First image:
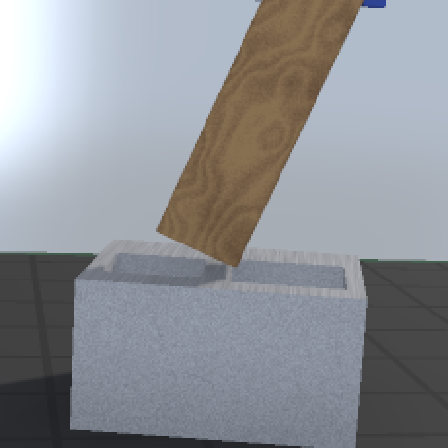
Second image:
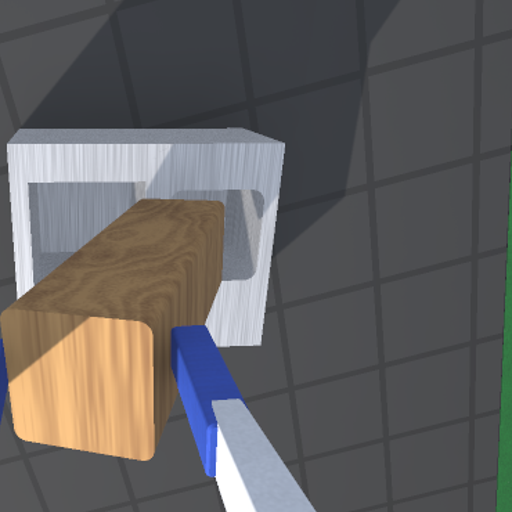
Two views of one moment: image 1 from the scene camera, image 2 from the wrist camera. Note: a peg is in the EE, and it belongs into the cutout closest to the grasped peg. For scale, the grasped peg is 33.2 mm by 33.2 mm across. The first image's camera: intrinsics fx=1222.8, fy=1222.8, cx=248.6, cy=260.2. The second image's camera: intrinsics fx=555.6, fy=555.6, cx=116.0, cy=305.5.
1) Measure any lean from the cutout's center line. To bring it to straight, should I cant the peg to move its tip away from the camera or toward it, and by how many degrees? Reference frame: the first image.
Tip toward the camera, 2°
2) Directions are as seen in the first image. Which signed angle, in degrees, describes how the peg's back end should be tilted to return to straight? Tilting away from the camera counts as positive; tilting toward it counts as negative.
+2°
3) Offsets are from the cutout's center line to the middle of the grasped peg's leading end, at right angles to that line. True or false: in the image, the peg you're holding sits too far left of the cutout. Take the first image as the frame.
False
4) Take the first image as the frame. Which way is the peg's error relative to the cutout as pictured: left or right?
Right
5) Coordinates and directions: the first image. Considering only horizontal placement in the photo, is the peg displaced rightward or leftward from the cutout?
It's displaced rightward.
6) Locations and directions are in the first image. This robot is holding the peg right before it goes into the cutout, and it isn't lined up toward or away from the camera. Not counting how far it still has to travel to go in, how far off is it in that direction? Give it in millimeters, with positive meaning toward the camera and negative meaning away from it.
+3 mm
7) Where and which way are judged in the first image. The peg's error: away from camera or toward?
Toward the camera.
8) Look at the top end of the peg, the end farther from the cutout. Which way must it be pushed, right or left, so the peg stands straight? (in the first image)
Left
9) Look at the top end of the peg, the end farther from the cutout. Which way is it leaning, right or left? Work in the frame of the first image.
Right
